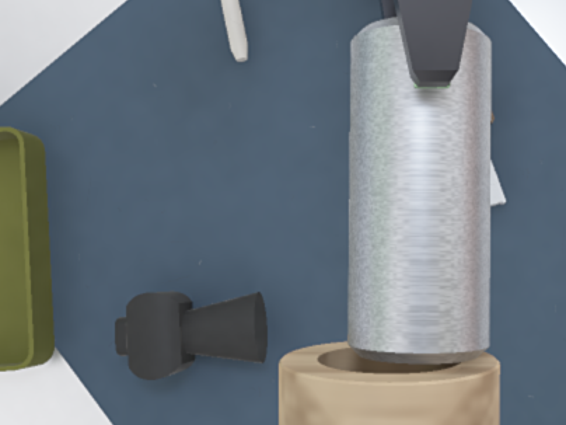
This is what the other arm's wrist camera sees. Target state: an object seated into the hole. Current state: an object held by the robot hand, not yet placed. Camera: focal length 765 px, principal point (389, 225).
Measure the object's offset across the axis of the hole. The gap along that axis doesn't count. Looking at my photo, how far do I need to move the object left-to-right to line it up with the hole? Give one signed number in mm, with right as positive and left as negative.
-5 mm

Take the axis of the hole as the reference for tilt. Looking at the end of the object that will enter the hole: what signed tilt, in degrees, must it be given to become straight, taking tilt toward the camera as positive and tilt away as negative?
-3°
